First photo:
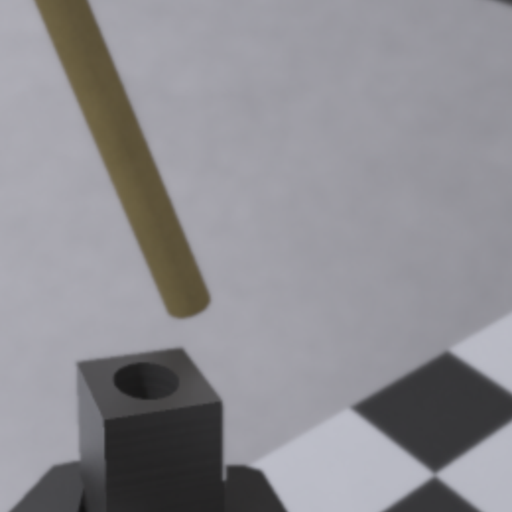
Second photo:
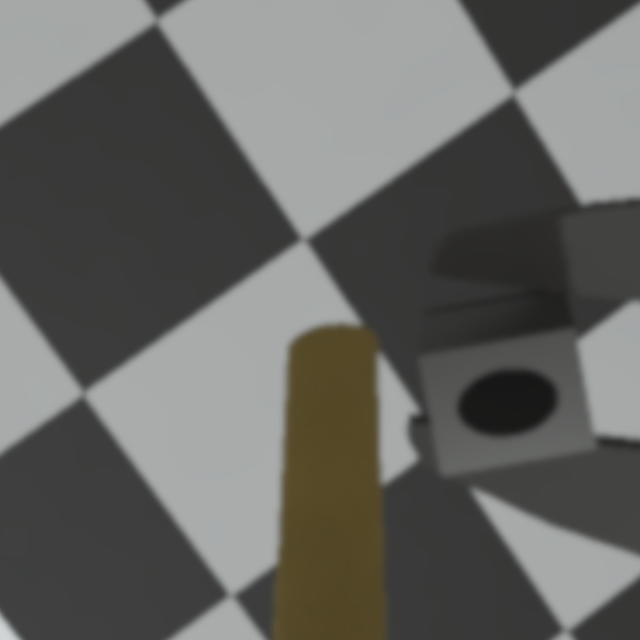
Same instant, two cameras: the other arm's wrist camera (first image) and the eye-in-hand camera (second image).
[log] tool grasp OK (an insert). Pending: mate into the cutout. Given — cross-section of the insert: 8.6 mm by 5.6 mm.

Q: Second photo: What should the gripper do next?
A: Swing the insert's back end 4° left and 20° towards the camera, pivoting on its tip. Move the insert 16.9 mm right and 4.8 mm away from the camera. Then slide it straight in.
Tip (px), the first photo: (188, 303)
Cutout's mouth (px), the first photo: (146, 380)
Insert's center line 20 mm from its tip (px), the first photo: (126, 155)
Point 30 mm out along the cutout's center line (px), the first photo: (139, 98)
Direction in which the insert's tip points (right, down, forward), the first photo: [0.35, 0.91, 0.24]
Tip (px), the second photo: (332, 347)
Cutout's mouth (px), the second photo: (507, 402)
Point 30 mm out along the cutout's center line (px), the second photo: (518, 511)
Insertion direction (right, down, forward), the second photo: [0.00, -0.17, 0.99]
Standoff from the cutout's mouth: 2.3 mm
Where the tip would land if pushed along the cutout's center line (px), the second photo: (334, 341)
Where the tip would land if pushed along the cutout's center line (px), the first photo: (188, 321)
